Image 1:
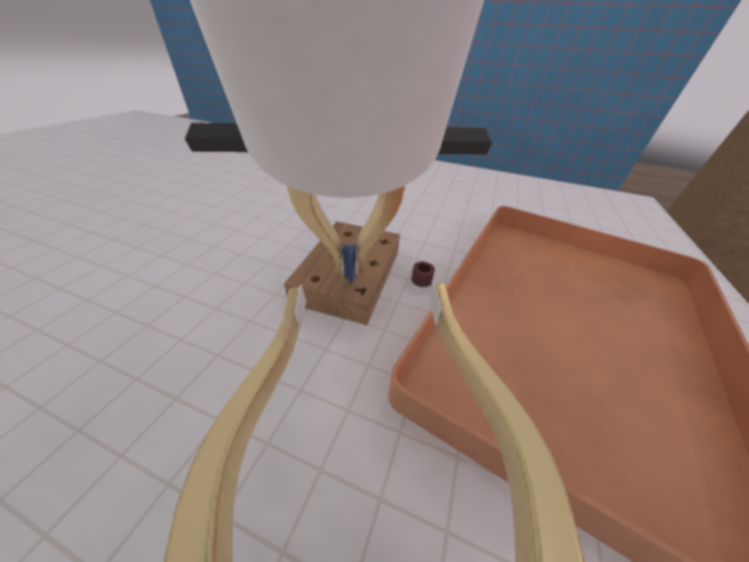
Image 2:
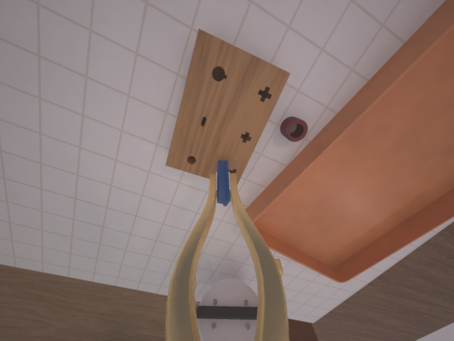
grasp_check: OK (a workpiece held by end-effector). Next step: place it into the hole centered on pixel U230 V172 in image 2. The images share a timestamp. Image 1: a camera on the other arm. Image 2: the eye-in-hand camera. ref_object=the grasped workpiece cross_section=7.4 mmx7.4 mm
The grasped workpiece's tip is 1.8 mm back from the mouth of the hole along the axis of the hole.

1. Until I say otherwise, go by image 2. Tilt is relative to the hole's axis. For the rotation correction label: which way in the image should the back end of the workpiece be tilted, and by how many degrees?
Right, 2°

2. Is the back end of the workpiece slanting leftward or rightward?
It slants leftward.

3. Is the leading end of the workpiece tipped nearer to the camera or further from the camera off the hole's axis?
Nearer

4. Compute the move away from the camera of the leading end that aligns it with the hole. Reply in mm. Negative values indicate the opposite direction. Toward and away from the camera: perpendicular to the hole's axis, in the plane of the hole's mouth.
+11
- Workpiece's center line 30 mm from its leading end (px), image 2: (222, 192)

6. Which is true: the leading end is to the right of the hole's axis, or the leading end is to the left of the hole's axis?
Left

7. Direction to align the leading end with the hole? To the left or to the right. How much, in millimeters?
Right, 6 mm
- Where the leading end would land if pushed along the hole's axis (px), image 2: (222, 161)

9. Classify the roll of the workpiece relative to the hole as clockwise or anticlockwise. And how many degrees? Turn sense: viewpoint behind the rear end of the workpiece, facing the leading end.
Hard to tell from this view: somewhere between 16° clockwise and 15° anticlockwise. A closer look or another angle would help.
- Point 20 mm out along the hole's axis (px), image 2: (232, 185)
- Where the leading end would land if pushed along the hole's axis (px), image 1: (349, 280)
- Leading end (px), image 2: (222, 162)
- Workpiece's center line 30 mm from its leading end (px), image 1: (348, 255)
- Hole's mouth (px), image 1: (359, 290)
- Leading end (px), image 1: (349, 278)
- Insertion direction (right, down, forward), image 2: [-0.05, -0.46, 0.89]
